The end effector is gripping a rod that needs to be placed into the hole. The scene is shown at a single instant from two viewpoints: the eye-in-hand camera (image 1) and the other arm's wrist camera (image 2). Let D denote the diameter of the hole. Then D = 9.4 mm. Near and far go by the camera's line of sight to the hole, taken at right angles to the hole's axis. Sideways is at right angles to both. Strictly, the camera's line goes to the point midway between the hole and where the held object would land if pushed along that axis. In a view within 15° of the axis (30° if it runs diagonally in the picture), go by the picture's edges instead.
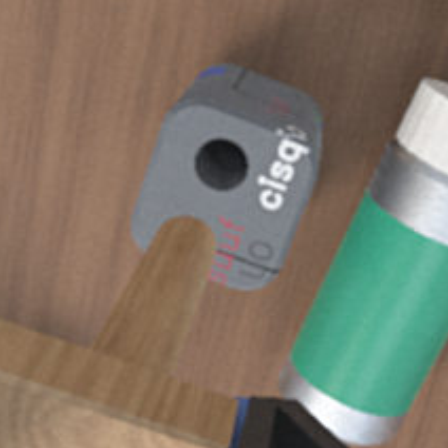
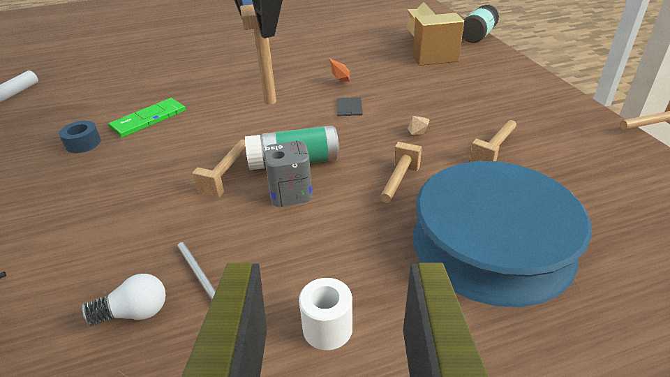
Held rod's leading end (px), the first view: (185, 245)
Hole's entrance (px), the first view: (221, 165)
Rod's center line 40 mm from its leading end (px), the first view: (118, 389)
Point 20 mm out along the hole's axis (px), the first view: (205, 198)
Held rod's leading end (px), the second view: (270, 101)
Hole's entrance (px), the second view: (278, 155)
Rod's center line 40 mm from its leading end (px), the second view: (262, 41)
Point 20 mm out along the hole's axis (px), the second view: (274, 130)
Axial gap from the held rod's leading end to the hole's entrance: 42.5 mm
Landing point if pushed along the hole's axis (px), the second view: (277, 154)
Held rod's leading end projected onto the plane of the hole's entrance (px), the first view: (224, 162)

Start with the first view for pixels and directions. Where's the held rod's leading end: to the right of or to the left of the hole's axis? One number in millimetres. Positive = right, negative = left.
0.3

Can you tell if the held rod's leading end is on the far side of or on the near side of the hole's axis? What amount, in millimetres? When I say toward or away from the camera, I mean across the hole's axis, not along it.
Near side, 0.6 mm

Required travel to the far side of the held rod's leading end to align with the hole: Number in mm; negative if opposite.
0.6
